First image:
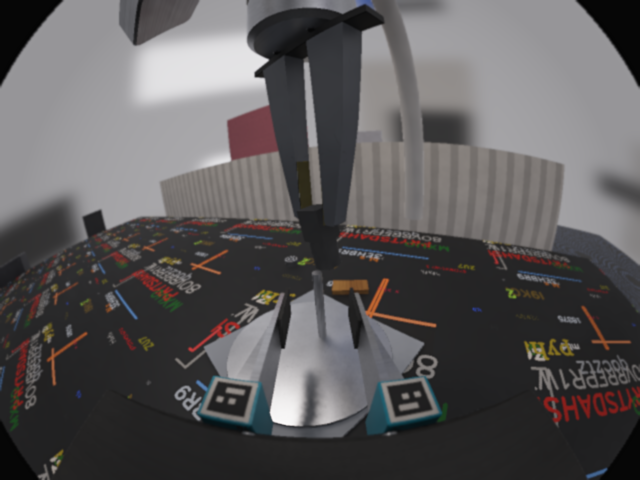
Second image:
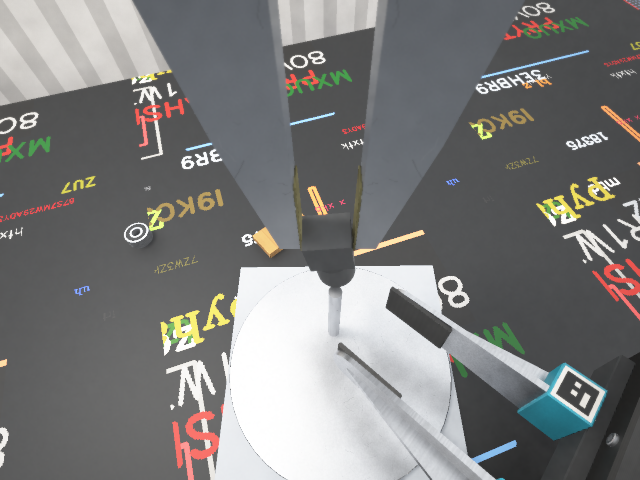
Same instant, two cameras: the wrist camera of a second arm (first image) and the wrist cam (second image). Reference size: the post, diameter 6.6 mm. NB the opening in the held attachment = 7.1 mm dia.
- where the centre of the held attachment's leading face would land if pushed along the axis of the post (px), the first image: (328, 267)
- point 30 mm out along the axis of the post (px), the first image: (313, 229)
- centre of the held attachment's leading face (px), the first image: (328, 263)
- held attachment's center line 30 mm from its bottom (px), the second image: (329, 242)
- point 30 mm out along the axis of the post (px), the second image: (336, 260)
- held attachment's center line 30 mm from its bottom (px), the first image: (318, 221)
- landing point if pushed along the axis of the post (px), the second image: (336, 272)
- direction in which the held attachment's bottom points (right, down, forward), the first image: [0.23, 0.90, 0.37]
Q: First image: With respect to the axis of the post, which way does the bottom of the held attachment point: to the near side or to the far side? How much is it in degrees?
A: near side, 1°
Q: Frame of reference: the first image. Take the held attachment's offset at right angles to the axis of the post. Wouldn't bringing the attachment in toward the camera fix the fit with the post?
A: Yes
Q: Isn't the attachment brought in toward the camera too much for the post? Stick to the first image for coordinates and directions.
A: No
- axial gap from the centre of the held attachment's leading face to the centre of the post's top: 2.8 mm
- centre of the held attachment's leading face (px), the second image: (336, 269)
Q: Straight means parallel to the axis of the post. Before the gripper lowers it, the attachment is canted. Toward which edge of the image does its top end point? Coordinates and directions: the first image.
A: Left
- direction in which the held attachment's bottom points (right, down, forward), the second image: [0.14, 0.44, 0.89]
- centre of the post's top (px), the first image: (316, 272)
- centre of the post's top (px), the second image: (335, 291)
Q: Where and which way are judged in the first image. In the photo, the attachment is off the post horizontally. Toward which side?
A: The right side
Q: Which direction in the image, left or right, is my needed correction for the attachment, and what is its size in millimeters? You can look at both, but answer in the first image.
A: Left, 8.0 mm
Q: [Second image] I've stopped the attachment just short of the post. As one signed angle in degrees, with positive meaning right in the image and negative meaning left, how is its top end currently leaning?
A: -7°
